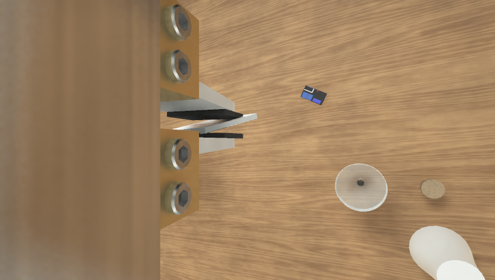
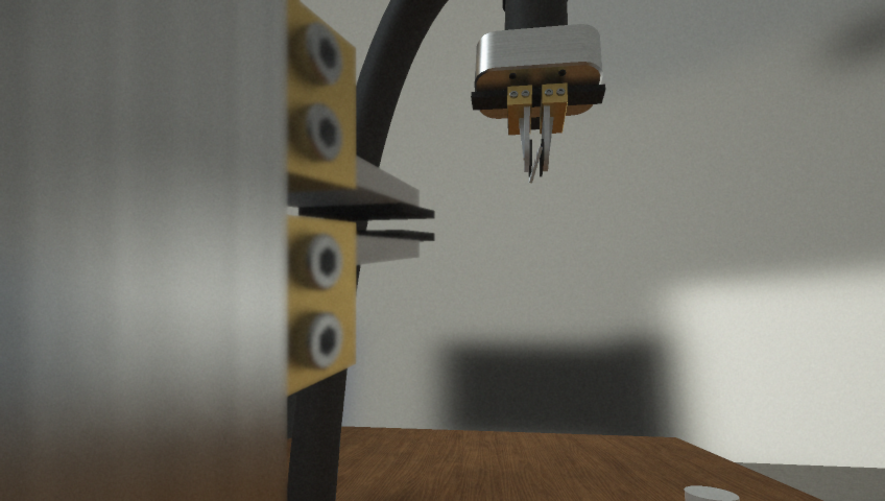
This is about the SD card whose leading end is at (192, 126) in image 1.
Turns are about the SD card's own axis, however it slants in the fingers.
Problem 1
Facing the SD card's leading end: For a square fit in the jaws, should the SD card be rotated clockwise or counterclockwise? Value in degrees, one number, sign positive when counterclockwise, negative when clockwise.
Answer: +15
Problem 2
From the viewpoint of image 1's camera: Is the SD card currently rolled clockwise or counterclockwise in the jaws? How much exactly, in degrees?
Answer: 15 deg counterclockwise
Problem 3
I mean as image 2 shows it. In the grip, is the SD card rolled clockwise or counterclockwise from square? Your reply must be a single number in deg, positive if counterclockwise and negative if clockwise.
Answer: -15
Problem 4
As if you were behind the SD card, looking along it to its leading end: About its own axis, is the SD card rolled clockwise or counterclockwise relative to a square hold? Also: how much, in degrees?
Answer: 15 deg counterclockwise
